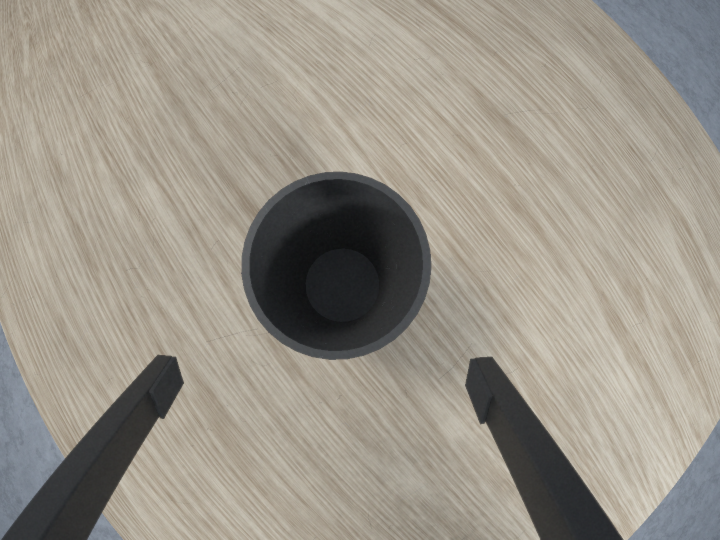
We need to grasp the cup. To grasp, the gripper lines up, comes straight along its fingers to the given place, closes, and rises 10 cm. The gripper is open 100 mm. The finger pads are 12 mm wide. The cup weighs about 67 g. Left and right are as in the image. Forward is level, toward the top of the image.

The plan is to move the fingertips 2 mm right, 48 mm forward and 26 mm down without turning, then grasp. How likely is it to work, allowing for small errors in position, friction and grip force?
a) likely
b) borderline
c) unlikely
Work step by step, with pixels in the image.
Open fingertips: (214, 250) and (449, 248)
Their height above the table: 92 mm
Way in: clear.
The fingers overlap it by 6 mm from their tips.
Width at the pads: 76 mm
Once gripped, the pads press on it head-on.
Weight: about 67 g
Center of mass: (339, 277)
The pads can hold that.
Answer: a

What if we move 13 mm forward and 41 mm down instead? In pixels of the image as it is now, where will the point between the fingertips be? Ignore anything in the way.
(327, 333)

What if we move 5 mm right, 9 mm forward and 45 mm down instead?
(340, 342)

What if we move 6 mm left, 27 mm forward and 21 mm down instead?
(309, 299)

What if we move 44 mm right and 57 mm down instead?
(419, 358)

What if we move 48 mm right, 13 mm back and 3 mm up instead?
(462, 411)

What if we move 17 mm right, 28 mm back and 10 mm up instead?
(371, 467)

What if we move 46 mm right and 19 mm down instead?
(443, 367)

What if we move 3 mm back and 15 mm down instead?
(322, 378)
